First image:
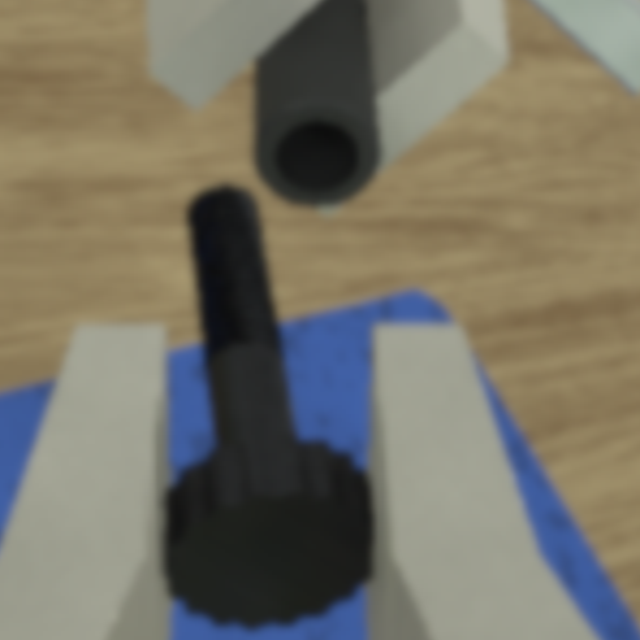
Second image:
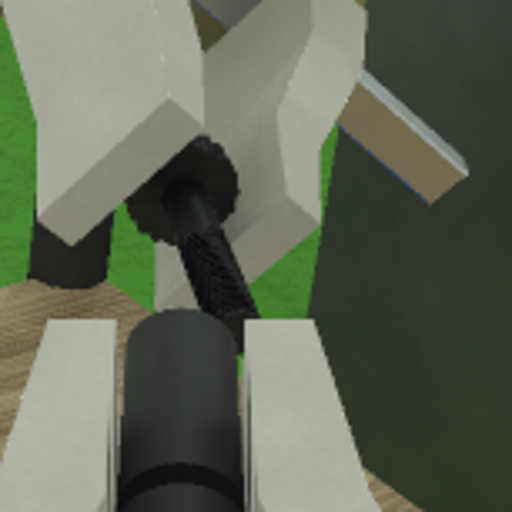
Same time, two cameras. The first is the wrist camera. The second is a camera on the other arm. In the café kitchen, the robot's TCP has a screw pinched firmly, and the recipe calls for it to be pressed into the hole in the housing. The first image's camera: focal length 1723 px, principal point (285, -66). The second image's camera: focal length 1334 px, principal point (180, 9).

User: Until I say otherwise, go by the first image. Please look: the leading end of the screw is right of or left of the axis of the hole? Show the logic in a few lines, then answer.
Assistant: Leading end at (222, 209), hole at (317, 157)
Gap along the axis ≈ 7.0 mm
Pushed straight in, it lands at (224, 150)
Its miss has a component of 92.7 px left
Scale that way ≈ 14.26 px/mm
Offset = 92.7 / 14.26 = 6.5 mm
Final answer: Left

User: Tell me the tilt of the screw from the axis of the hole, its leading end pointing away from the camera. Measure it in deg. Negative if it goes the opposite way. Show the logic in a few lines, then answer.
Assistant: If it were straight, the screw would be seen about 35° from end-on
It's seen about 44° from end-on
Its rear end leans 44 - 35 = 9° away from the camera, so its leading end points towards the camera
Final answer: -9

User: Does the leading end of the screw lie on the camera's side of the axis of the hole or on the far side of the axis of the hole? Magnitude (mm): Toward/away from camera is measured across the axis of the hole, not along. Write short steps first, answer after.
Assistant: The first image: leading end at (222, 209), hole at (317, 157)
The second image: leading end at (238, 334), hole at (180, 349)
Let g be the gap along the axis, d the offset away from the first image's camera, and s the offset to the right in the first image
s ≈ -6.5 mm
In the first image it looks 3.1 mm out along the axis: 0.55 g + 0.84 d + 0.04 s = 3.1
In the second image it looks 1.3 mm out along the axis: 0.64 g - 0.55 d + 0.53 s = 1.3
Solving: g = 6.9 mm, d = -0.5 mm
Final answer: Camera's side, 0.5 mm

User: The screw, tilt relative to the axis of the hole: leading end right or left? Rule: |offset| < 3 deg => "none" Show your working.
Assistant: Leading end at (222, 209)
20 mm back along its center line: (258, 456)
If it were straight, that would be at (213, 417)
The difference has a component of 44.5 px right
At about 17.72 px/mm, that's 44.5 / 17.72 = 2.5 mm
Its rear end leans asin(2.5 / 20) = 7° that way, so its leading end points left
Final answer: Left
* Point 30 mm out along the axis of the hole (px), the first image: (330, 462)
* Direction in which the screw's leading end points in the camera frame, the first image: [-0.13, -0.57, 0.81]
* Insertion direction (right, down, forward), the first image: [-0.01, -0.44, 0.90]
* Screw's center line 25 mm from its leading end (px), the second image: (180, 188)
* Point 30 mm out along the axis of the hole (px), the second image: (180, 157)
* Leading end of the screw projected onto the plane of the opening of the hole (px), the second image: (241, 388)

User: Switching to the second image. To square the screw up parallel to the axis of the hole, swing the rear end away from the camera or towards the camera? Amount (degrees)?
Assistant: Towards, 1 deg

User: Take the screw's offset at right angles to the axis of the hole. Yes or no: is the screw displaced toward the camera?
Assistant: No

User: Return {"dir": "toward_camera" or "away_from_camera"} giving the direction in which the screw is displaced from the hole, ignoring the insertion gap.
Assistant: {"dir": "away_from_camera"}
